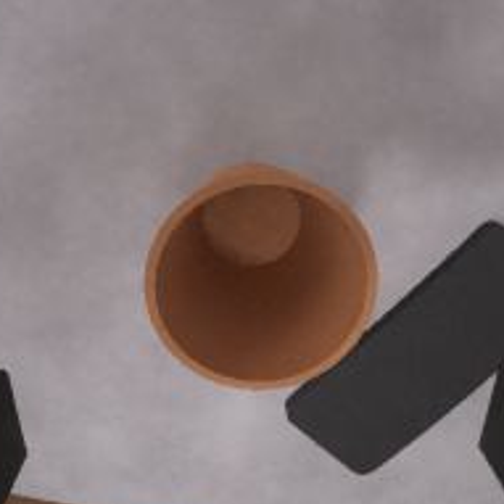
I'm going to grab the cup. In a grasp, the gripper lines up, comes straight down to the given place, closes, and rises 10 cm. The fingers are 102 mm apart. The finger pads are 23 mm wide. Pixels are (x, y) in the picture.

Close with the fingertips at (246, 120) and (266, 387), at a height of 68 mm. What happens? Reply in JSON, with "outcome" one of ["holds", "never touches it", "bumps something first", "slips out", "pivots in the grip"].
{"outcome": "holds"}
